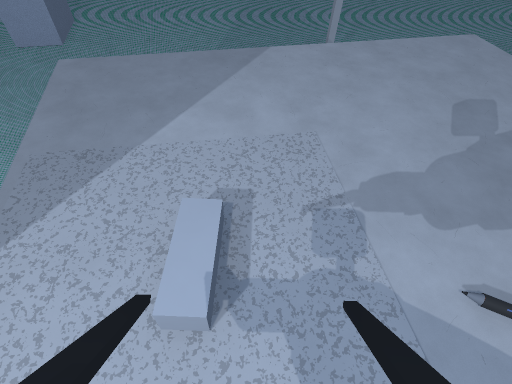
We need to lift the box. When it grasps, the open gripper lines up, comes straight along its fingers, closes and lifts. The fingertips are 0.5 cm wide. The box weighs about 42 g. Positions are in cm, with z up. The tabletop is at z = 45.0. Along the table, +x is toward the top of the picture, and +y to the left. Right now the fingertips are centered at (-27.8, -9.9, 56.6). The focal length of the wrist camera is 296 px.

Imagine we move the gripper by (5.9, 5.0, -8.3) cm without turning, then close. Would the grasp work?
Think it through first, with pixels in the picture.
Open fingertips: (130, 267) and (248, 271)
Their height above the table: 3.3 cm
Way in: clear.
The fingers overlap it by 0.4 cm from their tips.
Width at the pads: 4.1 cm
Once gripped, the pads press on it head-on.
Weight: about 42 g
Center of mass: (194, 258)
The pads can hold that.
Answer: Yes

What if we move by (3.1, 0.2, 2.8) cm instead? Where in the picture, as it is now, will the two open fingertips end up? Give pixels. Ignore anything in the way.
(148, 217) and (341, 224)

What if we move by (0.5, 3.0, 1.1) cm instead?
(87, 277) and (287, 284)

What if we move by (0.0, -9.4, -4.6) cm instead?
(314, 328) and (468, 332)
